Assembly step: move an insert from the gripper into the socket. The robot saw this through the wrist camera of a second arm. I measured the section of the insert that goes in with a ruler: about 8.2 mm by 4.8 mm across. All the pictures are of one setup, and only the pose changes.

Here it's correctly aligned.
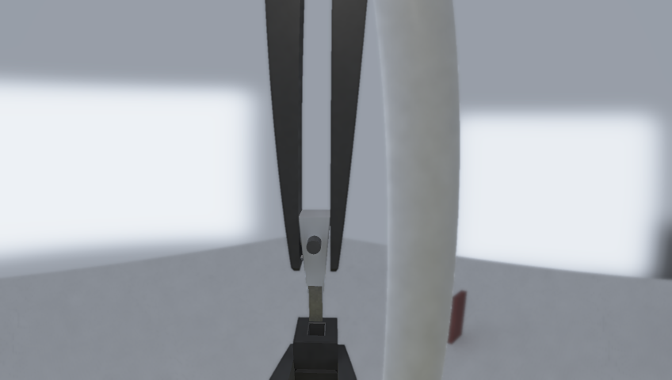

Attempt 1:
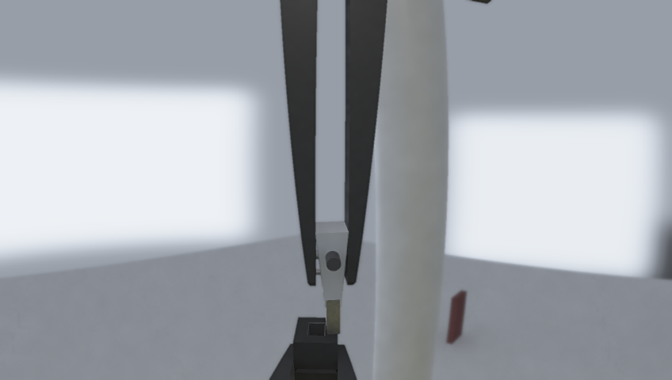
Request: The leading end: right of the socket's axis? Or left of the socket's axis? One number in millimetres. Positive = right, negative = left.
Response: 6.1
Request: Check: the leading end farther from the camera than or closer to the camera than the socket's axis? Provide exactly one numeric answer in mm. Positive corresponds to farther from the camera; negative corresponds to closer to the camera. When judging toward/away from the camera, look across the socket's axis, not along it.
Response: -2.7
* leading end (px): (333, 328)
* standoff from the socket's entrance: 1.5 mm
